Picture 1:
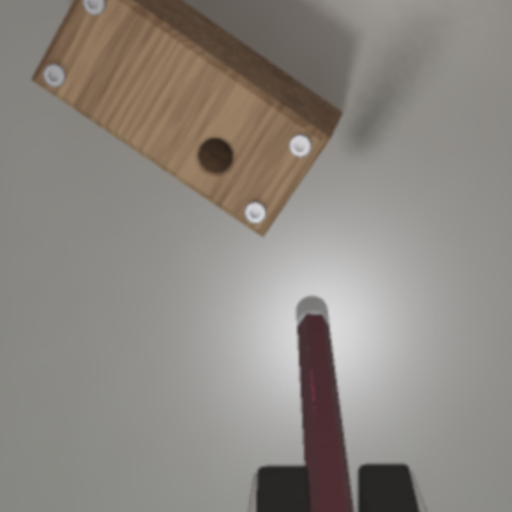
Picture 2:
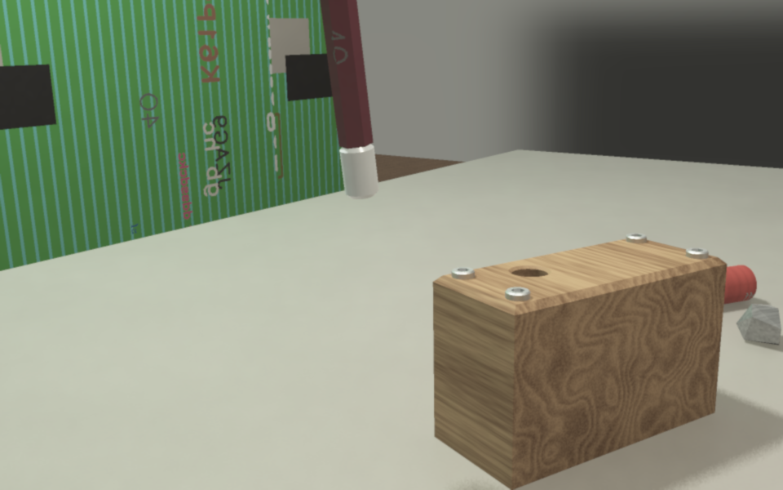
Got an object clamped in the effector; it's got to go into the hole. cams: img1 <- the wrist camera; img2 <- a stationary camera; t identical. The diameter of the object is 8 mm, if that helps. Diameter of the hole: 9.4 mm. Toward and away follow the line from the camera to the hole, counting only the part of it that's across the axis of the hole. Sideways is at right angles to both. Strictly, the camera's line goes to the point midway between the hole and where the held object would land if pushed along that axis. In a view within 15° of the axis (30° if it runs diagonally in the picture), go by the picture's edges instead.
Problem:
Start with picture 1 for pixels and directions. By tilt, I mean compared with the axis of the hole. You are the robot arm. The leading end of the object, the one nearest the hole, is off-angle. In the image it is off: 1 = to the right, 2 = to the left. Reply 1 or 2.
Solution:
2
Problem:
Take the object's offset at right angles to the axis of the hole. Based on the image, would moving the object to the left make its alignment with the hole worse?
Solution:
No
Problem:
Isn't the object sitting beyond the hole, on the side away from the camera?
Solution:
Yes
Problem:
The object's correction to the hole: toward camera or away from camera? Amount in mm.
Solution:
Toward camera, 16 mm.
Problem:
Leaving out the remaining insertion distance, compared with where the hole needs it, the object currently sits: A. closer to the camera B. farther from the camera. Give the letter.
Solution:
B
